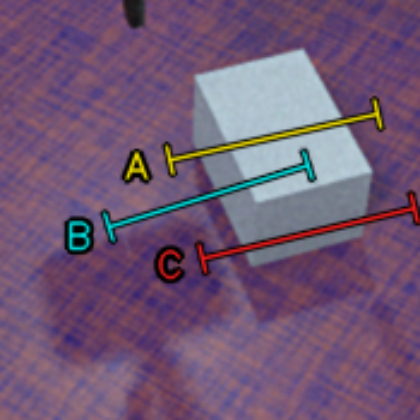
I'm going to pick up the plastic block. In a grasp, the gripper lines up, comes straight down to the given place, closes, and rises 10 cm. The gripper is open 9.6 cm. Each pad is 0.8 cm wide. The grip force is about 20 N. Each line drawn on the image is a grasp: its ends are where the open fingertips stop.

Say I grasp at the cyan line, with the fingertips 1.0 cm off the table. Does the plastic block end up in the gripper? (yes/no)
no
